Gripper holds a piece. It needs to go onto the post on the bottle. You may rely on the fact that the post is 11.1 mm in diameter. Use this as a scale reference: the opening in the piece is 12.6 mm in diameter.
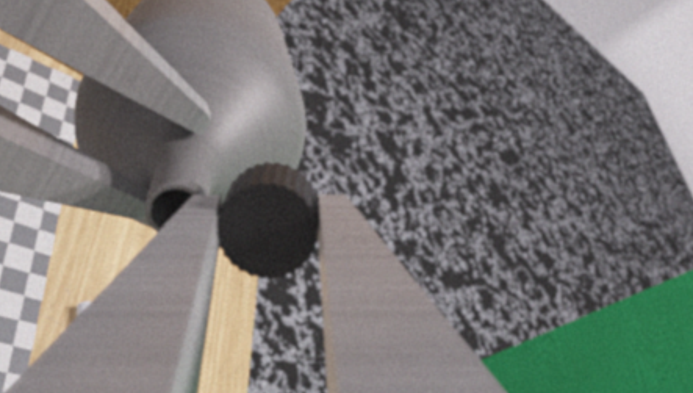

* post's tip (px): (176, 212)
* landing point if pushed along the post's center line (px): (271, 203)
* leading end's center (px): (271, 207)
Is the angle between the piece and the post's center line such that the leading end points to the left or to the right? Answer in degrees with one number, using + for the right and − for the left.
7
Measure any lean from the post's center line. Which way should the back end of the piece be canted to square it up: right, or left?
It should be canted right.
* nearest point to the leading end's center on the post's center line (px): (175, 215)
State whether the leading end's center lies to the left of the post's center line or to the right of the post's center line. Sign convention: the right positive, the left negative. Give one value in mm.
16.7
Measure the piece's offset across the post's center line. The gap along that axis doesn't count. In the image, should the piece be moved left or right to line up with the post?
Left
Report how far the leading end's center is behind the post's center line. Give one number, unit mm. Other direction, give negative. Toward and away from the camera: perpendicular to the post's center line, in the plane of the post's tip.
-2.4
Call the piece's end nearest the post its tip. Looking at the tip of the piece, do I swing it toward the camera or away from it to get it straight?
Toward
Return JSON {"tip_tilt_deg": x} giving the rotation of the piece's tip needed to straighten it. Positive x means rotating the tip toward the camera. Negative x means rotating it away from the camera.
{"tip_tilt_deg": 6}
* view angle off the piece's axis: 20°
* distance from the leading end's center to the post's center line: 16.9 mm
